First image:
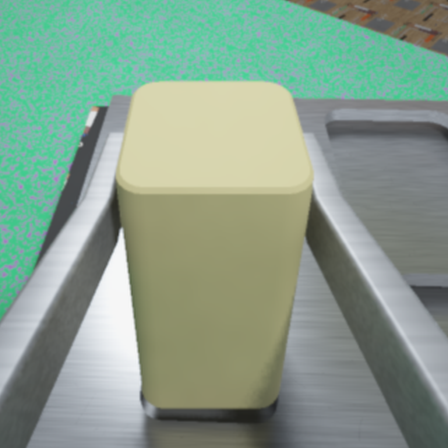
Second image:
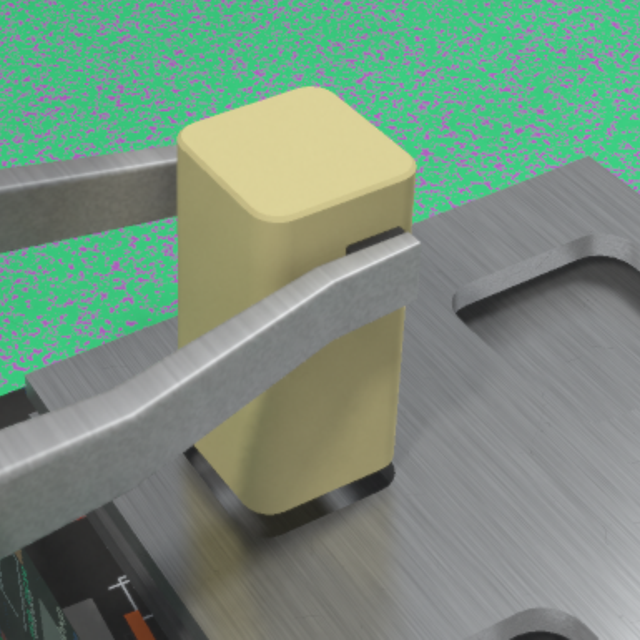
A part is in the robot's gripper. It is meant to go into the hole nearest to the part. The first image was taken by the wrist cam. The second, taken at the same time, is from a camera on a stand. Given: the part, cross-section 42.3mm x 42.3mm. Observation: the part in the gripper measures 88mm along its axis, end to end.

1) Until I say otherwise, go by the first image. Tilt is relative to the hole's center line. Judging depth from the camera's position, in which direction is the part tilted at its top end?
Away from the camera's position
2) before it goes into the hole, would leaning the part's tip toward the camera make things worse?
yes
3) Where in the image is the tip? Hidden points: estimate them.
(209, 338)
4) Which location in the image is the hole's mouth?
(209, 348)
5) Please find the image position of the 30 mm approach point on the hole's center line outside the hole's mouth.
(210, 296)
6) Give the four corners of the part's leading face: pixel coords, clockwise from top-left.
(154, 284), (263, 284), (278, 406), (142, 406)
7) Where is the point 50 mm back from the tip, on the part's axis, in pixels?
(211, 236)
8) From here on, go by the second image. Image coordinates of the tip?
(284, 438)
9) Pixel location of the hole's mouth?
(284, 455)
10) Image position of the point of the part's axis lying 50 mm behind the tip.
(290, 281)
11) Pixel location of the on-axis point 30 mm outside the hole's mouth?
(283, 366)
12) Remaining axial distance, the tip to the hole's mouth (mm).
5.8 mm
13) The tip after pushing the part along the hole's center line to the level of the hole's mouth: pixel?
(284, 455)
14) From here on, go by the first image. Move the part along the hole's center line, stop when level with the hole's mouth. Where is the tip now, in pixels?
(209, 348)
